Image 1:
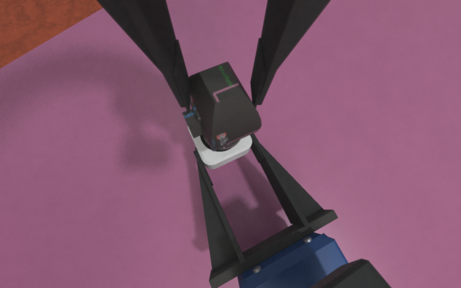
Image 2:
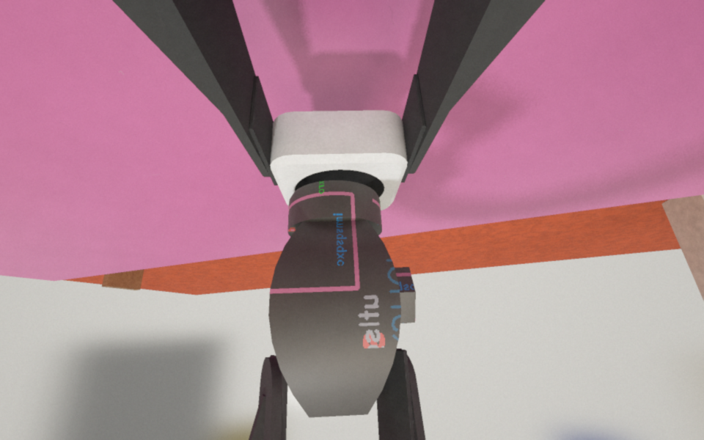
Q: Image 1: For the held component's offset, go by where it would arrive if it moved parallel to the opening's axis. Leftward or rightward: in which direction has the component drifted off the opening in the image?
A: Rightward
